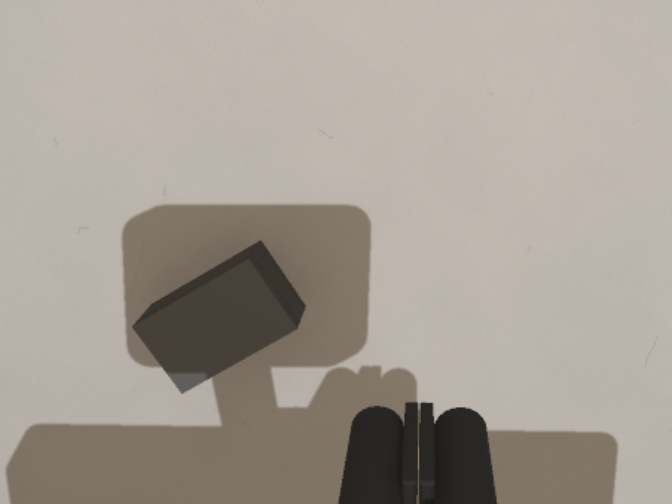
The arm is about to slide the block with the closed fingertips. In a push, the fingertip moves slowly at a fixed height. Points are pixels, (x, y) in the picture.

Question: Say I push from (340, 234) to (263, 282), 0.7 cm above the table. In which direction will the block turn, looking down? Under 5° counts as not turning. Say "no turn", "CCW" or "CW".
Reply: no turn
